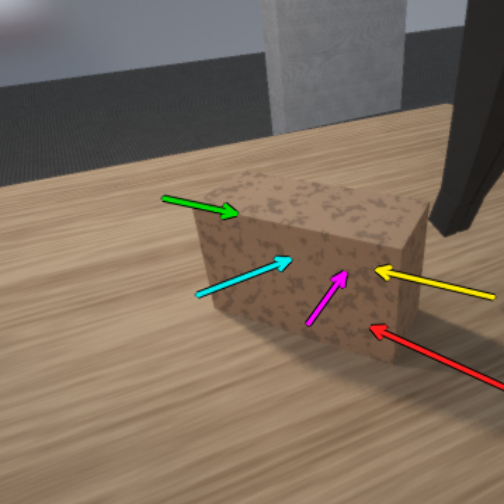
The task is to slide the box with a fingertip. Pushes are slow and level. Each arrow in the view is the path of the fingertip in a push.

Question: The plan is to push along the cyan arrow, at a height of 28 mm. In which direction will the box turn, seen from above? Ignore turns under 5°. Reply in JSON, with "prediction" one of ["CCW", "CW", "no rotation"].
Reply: {"prediction": "CW"}
